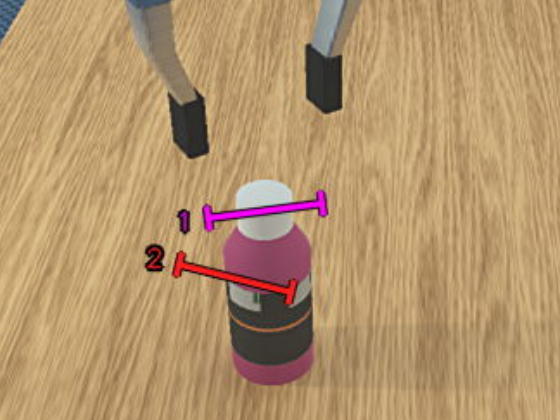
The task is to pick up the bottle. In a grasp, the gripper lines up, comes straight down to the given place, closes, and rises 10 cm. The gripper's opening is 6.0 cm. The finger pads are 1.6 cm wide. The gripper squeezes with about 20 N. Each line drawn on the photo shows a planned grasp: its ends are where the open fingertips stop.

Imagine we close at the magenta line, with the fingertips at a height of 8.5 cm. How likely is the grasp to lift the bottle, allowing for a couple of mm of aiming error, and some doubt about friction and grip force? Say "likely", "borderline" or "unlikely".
unlikely
